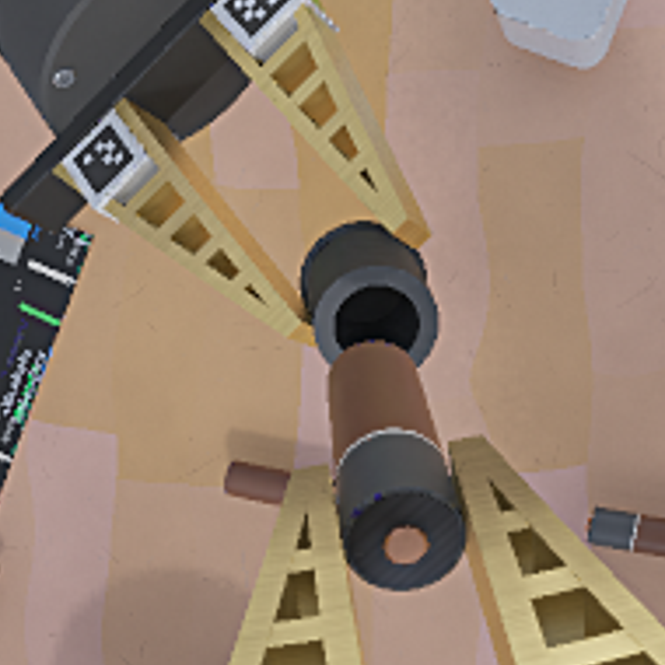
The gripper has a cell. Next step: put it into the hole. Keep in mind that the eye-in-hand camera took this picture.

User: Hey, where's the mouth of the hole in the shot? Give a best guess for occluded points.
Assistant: (376, 325)

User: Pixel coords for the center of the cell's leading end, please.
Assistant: (372, 382)

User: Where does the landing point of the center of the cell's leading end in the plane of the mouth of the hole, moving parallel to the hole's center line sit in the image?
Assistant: (359, 329)

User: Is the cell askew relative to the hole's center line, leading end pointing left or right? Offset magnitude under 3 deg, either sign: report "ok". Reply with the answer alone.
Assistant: ok

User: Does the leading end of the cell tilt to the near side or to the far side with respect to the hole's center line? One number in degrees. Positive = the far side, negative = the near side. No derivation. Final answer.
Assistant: 1
